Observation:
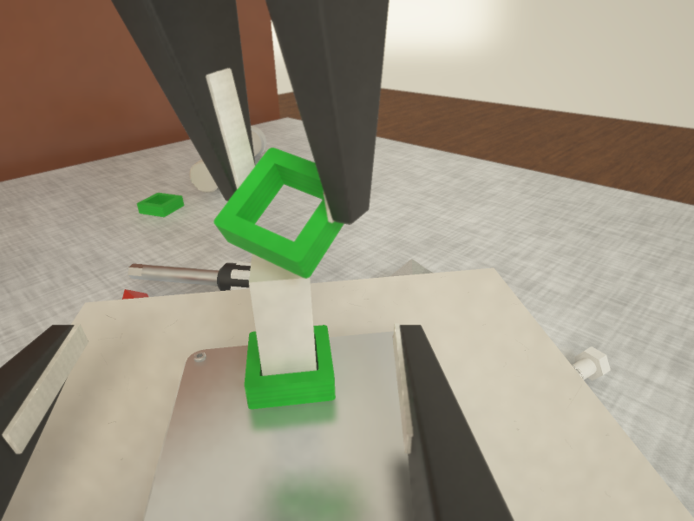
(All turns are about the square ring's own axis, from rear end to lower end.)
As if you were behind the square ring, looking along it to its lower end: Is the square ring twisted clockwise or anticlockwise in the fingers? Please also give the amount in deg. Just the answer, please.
clockwise, 4°

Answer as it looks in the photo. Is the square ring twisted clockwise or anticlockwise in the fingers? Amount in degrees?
clockwise, 4°
